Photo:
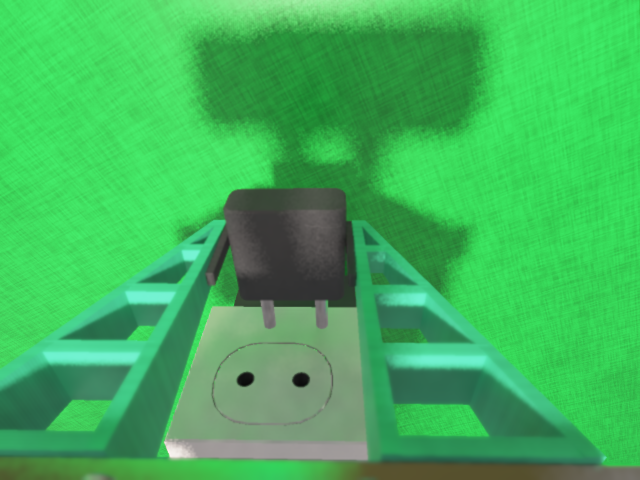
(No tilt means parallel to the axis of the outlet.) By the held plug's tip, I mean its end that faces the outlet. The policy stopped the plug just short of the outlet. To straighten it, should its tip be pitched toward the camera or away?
Its tip should be pitched toward the camera.

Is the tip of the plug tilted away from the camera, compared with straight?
Yes

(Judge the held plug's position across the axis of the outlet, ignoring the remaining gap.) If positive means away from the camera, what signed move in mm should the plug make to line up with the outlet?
-16.1 mm

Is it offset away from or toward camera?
Away

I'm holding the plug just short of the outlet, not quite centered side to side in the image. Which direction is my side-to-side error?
Rightward.
